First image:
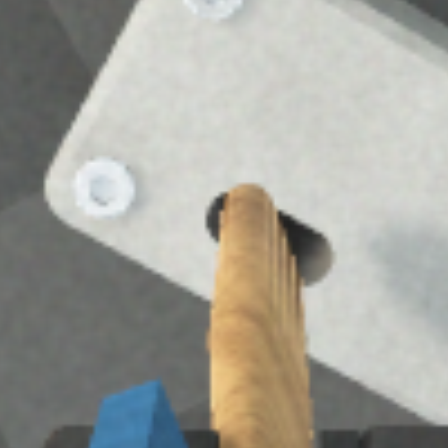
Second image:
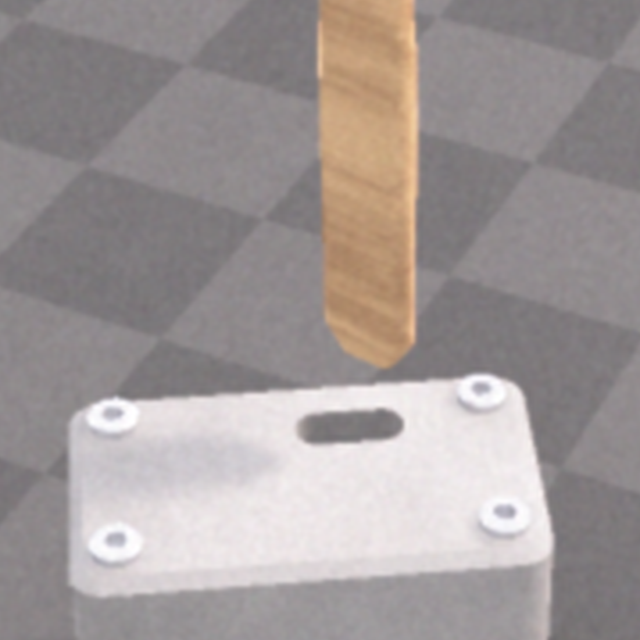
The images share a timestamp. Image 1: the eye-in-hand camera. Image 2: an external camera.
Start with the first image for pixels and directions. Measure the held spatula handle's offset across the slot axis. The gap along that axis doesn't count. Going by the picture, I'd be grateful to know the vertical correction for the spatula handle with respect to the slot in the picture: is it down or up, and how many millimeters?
Down, 3.4 mm
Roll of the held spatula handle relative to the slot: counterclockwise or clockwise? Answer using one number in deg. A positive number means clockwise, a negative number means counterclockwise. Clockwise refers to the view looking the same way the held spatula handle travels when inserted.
40
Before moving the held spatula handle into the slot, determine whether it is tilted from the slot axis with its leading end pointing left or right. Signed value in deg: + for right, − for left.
0
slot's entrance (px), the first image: [269, 238]
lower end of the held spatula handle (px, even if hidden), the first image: [263, 236]
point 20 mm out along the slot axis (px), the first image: [270, 291]
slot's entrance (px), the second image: [349, 426]
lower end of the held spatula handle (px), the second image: [369, 353]
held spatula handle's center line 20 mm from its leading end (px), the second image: [368, 219]
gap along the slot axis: 13.7 mm
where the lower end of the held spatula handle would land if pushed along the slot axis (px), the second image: [370, 440]
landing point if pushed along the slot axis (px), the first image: [263, 204]
